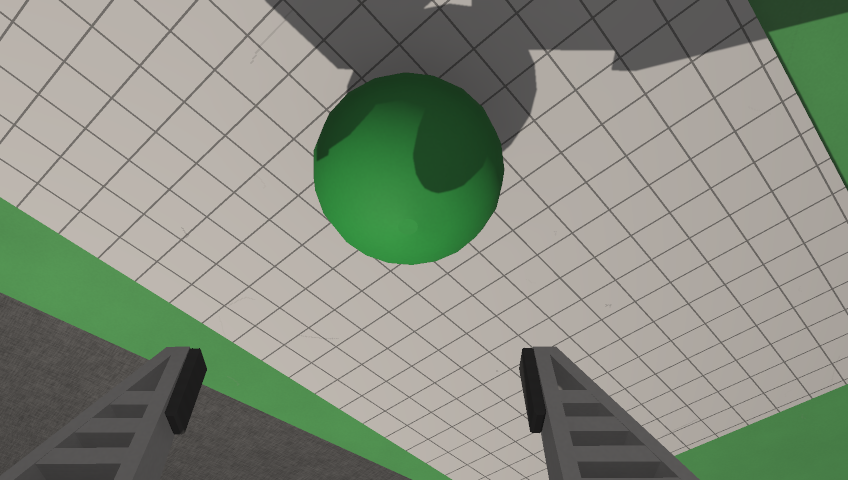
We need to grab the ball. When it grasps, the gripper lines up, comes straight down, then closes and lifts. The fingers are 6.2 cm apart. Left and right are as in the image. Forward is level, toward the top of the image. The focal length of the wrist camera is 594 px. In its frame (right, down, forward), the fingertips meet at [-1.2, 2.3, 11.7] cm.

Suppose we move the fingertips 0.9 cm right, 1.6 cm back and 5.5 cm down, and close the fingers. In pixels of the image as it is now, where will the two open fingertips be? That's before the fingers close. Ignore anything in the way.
[301, 246] and [517, 246]

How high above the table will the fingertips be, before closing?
2.9 cm

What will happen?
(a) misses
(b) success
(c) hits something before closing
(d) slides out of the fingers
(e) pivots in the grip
d

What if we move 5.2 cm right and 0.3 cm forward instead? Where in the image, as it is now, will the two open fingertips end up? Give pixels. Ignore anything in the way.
[470, 344] and [787, 344]

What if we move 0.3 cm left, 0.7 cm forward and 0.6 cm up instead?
[171, 356] and [513, 355]
